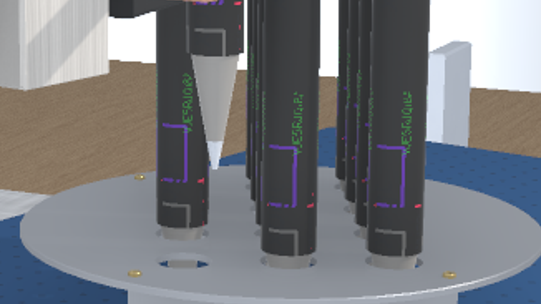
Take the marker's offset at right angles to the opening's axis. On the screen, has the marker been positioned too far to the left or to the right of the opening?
It has been positioned too far to the right.
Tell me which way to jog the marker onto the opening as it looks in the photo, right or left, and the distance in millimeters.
Left, 9.1 millimeters
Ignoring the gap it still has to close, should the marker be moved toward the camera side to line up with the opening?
No
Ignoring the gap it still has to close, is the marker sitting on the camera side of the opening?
Yes
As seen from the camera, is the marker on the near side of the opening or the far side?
near
